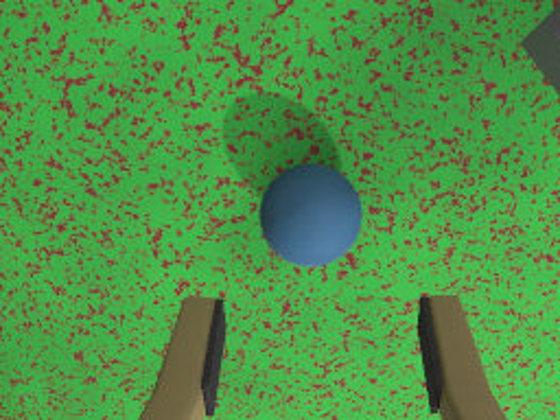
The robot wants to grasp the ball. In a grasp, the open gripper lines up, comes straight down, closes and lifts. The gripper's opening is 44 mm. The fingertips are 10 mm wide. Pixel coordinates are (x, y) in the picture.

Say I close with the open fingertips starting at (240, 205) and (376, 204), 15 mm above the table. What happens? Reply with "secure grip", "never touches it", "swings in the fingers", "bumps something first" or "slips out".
secure grip
